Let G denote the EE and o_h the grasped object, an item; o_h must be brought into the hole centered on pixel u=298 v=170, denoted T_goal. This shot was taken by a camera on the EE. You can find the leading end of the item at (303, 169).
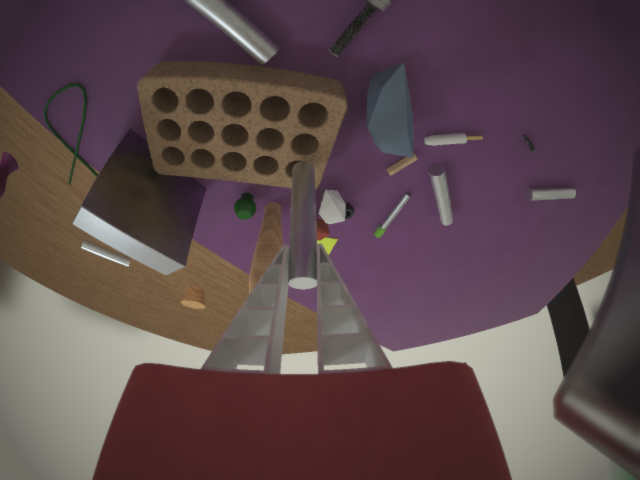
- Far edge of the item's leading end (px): (303, 177)
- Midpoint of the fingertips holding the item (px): (303, 254)
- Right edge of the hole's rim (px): (311, 170)
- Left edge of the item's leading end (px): (292, 169)
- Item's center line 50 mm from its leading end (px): (303, 226)
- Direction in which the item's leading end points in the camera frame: [-0.03, -0.84, 0.54]
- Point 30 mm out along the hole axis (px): (297, 200)
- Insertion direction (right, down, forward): [-0.03, -0.84, 0.54]
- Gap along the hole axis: 0.0083 m
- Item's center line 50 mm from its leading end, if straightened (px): (303, 226)
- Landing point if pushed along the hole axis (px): (303, 161)
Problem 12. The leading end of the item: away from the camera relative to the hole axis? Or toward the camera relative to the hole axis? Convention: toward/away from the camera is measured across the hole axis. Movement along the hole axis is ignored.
Toward
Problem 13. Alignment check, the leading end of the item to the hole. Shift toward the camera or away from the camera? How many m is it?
Away, 0.0089 m
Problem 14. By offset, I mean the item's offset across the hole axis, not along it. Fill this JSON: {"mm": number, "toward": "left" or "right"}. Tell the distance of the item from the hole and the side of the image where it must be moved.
{"mm": 3.9, "toward": "left"}
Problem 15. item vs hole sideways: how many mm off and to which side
3.9 mm, right
